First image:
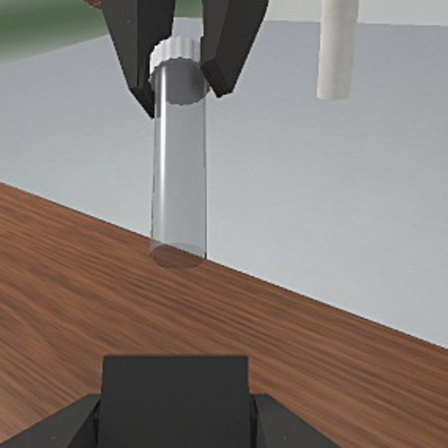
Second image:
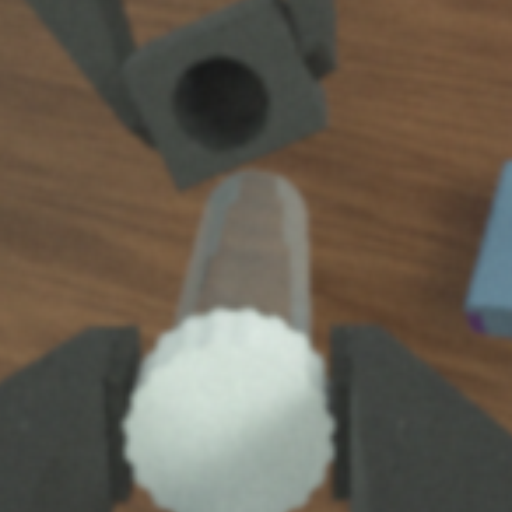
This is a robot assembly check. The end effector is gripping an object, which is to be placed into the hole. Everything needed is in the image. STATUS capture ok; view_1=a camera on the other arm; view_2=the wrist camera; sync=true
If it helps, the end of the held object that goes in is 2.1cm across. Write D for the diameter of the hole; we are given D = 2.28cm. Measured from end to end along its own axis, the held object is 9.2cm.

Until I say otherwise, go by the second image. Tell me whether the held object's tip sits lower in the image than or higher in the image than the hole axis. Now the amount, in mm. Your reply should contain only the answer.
Lower, 14.4 mm
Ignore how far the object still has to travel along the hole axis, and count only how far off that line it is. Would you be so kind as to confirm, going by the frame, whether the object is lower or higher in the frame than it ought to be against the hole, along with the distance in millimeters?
Lower, 14.4 mm
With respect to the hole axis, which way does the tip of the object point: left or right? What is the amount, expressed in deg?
Left, 1°
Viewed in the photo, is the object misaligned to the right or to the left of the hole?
Right
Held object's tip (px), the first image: (178, 258)
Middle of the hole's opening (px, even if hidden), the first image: (183, 367)
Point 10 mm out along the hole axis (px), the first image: (184, 336)
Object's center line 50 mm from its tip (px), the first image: (180, 144)
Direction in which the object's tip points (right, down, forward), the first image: [0.01, 0.95, -0.30]
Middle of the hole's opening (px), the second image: (220, 105)
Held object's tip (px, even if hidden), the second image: (255, 218)
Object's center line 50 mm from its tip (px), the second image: (244, 312)
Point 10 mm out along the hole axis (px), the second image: (217, 113)
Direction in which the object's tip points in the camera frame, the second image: [-0.03, -0.28, 0.96]
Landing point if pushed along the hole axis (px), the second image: (264, 163)
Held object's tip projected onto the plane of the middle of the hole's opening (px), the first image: (176, 379)
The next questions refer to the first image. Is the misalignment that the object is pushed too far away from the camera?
Yes
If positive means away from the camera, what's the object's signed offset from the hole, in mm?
+17.5 mm
